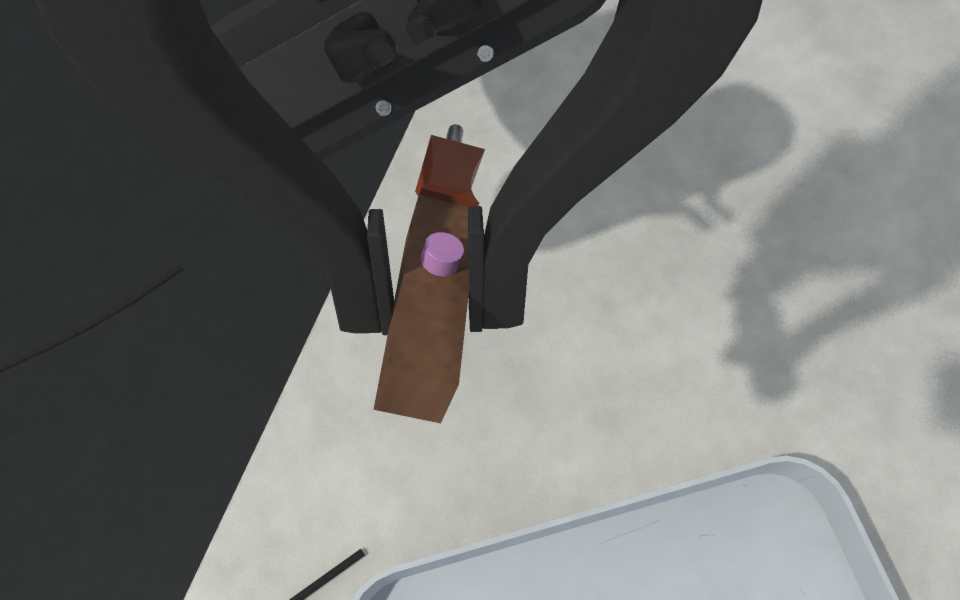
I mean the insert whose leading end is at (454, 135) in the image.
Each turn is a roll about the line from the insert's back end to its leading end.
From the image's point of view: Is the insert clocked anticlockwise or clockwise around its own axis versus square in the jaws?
Clockwise
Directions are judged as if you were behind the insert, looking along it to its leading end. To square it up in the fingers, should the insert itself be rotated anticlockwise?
Yes
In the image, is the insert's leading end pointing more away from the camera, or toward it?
Away
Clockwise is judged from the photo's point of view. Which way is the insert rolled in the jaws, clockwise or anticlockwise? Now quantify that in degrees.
15° clockwise
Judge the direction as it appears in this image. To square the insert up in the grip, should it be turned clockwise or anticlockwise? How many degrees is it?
15° anticlockwise
